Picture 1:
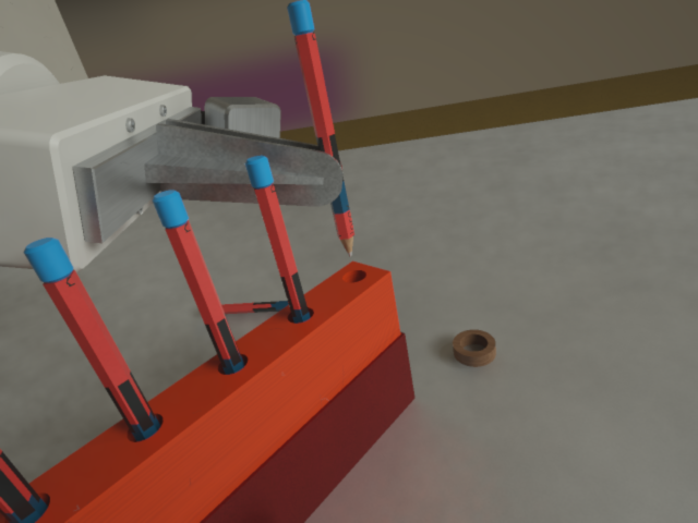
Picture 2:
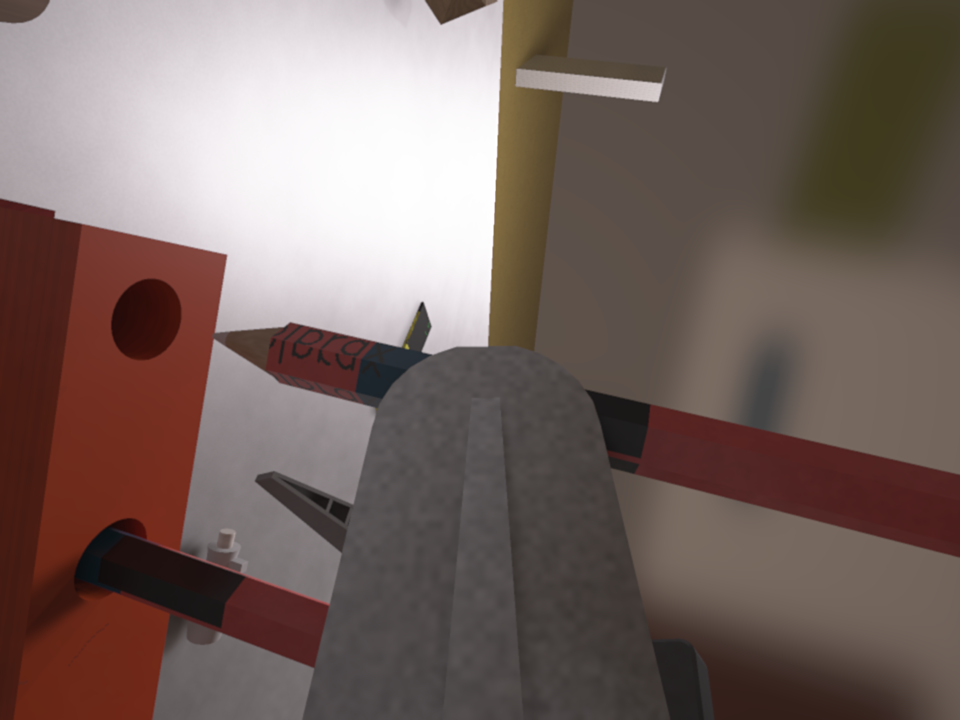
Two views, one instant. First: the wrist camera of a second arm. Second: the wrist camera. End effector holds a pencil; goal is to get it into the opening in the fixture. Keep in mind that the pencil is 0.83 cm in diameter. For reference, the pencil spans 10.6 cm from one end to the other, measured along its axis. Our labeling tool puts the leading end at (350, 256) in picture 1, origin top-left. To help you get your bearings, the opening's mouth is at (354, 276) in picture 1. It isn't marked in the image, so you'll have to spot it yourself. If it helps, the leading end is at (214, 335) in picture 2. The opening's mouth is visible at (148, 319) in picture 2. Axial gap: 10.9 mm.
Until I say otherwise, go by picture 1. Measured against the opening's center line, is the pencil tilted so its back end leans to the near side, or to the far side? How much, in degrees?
0°

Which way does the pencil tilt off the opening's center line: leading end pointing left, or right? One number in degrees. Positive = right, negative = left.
0
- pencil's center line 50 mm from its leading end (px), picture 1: (328, 152)
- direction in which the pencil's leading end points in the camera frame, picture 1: [0.18, 0.87, 0.46]
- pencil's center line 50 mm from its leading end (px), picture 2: (576, 423)
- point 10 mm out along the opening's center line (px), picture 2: (208, 334)
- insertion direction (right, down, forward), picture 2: [-0.95, -0.21, 0.22]
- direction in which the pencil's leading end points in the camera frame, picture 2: [-0.95, -0.21, 0.22]
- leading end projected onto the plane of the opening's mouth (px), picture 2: (148, 319)
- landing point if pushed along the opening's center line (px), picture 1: (354, 276)
